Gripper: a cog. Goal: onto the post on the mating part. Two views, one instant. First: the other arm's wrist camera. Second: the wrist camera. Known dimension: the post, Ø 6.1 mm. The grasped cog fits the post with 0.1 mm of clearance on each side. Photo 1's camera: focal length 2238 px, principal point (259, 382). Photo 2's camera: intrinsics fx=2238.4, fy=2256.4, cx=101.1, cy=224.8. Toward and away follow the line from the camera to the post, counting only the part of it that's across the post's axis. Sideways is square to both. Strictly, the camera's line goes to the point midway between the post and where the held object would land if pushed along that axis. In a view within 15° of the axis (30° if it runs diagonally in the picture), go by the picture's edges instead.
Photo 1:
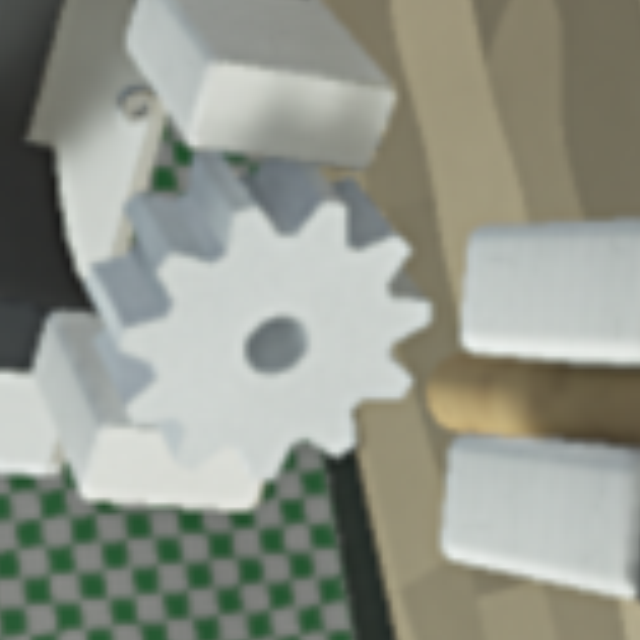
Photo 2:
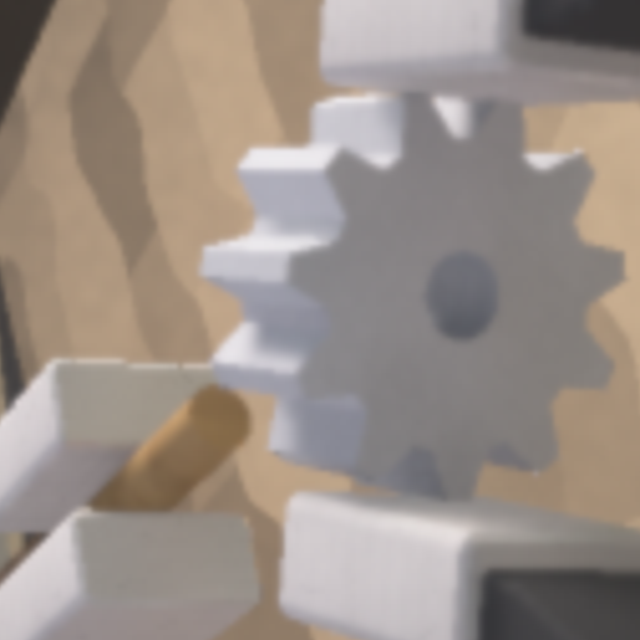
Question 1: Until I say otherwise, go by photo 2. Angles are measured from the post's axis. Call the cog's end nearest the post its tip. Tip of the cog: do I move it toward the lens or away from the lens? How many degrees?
Toward the lens, 18°

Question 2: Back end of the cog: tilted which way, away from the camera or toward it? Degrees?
Toward the camera, 18°

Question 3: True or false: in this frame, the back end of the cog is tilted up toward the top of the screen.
False

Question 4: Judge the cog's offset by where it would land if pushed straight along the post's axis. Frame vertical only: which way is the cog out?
Toward the bottom

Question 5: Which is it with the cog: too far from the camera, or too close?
Too close to the camera, 3.1 mm.

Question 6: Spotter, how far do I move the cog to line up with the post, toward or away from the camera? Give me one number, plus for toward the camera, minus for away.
-3.1 mm
